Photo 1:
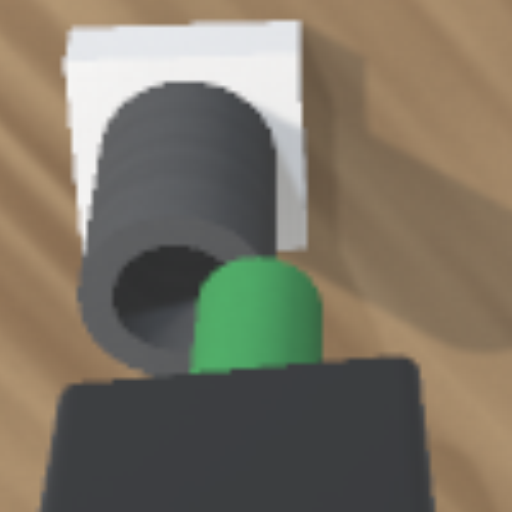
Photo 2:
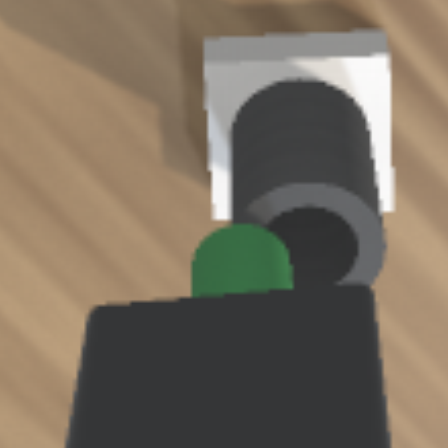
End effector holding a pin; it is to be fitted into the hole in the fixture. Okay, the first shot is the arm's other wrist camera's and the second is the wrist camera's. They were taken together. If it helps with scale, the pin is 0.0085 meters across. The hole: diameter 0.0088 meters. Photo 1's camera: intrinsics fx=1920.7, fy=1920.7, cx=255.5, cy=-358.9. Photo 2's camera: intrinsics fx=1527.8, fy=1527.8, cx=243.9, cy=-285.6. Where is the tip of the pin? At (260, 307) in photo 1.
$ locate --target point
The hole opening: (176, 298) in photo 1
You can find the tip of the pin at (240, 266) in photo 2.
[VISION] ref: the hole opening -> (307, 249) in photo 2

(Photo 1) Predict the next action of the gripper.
Swing the pin's back end 2° closer to the camera, pivoting on its tip. Shift the pin 5.8 mm left and 0.9 mm farther from the camera. Then slide it straight in.
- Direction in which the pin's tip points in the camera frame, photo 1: [0.05, -0.38, 0.93]
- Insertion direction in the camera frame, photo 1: [0.02, -0.34, 0.94]
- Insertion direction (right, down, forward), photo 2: [-0.01, -0.32, 0.95]
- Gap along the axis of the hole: 1.5 mm
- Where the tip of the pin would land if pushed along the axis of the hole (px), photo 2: (240, 255)
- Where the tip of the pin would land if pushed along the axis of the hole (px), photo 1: (260, 292)
